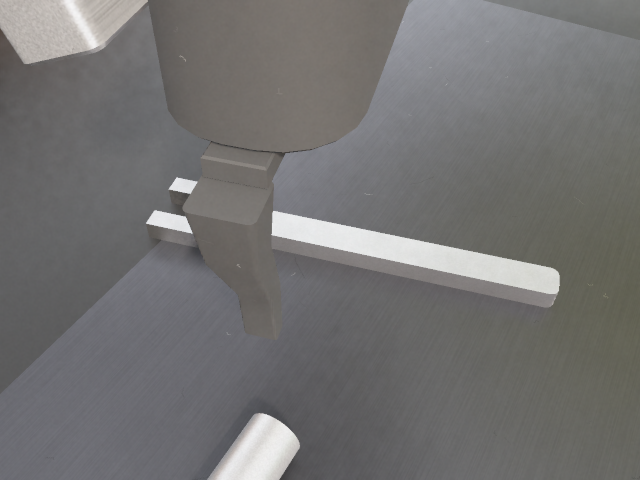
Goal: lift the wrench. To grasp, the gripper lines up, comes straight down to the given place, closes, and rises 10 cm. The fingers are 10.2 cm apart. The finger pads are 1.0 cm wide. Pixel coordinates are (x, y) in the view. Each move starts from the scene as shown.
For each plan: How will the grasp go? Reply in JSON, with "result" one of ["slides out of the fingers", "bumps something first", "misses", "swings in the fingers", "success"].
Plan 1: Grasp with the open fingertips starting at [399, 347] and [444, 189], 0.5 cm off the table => {"result": "success"}
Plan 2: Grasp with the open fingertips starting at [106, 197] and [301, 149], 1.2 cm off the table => {"result": "misses"}
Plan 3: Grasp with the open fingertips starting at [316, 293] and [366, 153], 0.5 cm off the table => {"result": "success"}
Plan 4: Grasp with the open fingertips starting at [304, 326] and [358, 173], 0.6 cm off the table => {"result": "success"}
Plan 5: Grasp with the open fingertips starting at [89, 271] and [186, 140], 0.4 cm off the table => {"result": "misses"}
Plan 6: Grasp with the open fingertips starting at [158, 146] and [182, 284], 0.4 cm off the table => {"result": "swings in the fingers"}
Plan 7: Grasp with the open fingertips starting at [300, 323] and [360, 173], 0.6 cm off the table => {"result": "success"}
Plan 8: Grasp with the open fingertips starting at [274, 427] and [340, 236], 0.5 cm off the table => {"result": "bumps something first"}
